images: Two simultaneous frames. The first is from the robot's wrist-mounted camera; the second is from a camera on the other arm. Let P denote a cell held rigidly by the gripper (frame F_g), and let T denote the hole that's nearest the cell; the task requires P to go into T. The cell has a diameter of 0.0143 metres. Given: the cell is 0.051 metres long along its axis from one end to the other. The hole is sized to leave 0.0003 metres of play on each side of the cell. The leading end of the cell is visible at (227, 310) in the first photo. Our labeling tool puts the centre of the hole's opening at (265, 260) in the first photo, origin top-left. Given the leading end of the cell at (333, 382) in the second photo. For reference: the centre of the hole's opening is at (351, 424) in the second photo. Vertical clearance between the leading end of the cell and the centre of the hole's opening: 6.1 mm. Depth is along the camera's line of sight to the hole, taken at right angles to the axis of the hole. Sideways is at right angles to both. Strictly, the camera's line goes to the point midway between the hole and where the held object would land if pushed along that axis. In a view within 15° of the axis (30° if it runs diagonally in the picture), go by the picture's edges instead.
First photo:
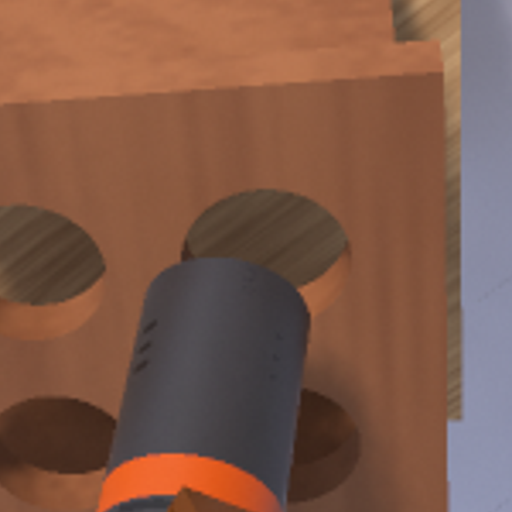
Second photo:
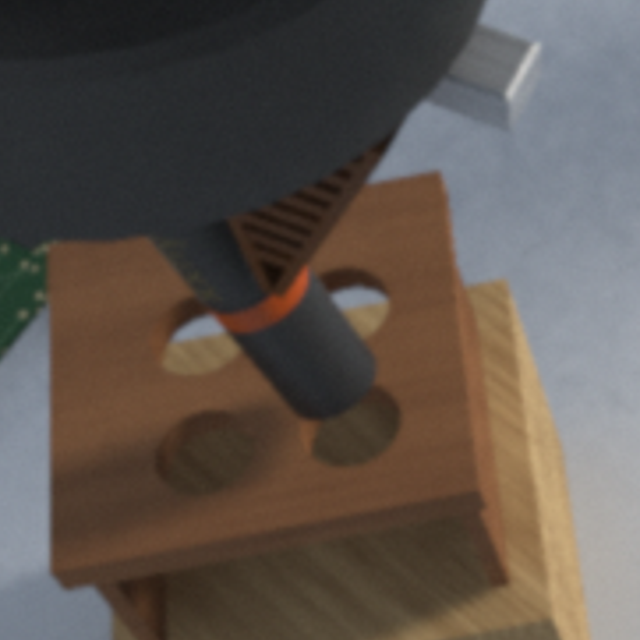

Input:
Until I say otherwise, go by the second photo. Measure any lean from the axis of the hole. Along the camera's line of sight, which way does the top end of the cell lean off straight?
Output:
Away from the camera
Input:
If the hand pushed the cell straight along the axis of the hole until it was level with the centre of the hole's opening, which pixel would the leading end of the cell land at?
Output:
(345, 406)
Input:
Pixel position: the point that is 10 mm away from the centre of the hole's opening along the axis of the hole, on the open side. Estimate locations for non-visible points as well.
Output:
(331, 385)
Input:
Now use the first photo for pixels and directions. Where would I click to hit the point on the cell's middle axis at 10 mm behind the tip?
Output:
(210, 403)
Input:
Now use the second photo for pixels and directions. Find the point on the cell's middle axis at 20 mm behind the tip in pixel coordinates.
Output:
(261, 292)
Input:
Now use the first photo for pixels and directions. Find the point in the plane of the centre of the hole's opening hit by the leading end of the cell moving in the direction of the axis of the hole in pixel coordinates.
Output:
(229, 268)
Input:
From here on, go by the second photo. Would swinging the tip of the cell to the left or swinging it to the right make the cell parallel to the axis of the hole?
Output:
left
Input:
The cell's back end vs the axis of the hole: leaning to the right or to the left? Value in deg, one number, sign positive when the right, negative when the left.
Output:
-9
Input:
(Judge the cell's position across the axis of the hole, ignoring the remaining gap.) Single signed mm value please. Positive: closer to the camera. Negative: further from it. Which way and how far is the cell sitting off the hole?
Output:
-3.3
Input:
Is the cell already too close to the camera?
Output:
No
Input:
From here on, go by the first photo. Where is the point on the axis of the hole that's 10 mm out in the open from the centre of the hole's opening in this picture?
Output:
(264, 331)
